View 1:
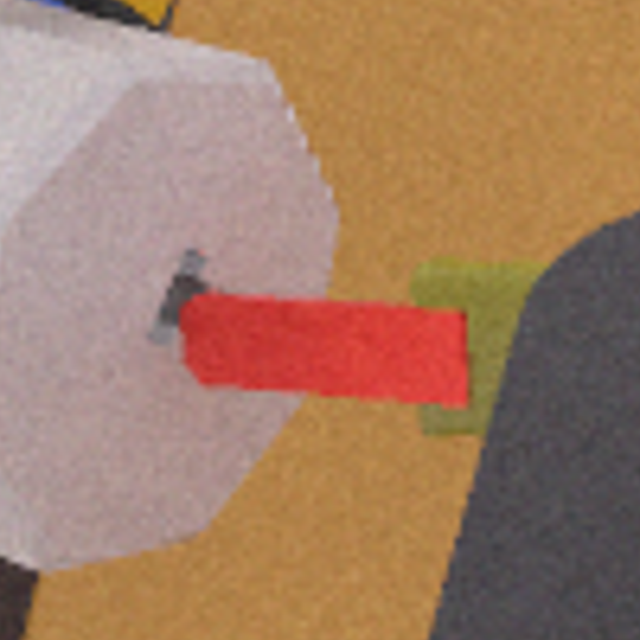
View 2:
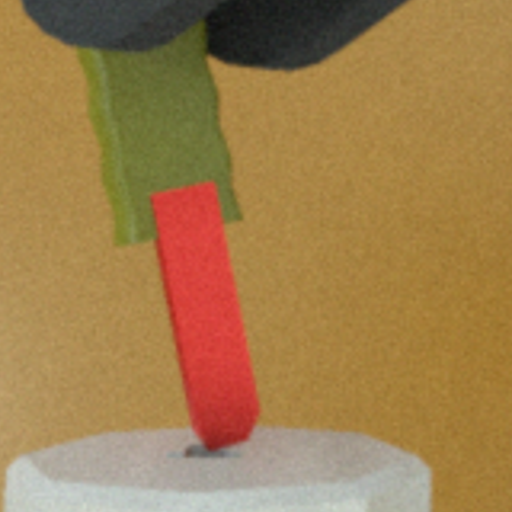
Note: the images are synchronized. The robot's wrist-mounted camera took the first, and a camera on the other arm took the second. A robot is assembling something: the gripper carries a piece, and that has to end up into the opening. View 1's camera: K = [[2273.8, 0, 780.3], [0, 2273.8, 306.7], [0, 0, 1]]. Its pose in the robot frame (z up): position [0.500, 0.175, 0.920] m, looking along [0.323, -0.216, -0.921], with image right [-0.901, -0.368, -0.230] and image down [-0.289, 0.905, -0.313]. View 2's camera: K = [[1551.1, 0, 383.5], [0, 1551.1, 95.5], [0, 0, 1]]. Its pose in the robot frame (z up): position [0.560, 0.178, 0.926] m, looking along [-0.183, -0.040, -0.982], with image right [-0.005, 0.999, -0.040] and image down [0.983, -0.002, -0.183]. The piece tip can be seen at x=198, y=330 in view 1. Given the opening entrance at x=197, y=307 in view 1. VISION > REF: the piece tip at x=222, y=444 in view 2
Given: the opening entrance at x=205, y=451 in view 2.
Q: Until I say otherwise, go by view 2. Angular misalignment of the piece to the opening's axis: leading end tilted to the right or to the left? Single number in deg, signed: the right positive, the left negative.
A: +12
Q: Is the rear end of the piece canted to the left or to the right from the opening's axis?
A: Left
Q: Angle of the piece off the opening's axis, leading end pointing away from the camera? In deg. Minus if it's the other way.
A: +1
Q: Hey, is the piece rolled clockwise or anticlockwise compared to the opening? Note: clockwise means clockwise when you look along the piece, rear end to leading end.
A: Anticlockwise
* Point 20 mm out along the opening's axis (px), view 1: x=512, y=411
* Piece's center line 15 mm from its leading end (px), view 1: x=443, y=347
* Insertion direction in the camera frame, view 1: [-0.87, -0.25, 0.44]
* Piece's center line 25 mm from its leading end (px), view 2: x=150, y=85
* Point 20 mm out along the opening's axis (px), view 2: x=207, y=156
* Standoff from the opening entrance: 0.4 mm
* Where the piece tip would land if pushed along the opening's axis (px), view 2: x=222, y=450
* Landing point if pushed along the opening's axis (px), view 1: x=192, y=328
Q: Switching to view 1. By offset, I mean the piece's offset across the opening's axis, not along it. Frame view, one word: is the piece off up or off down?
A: down
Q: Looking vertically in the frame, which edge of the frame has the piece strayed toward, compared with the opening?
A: The bottom edge
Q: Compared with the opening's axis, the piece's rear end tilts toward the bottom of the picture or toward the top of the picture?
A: Up
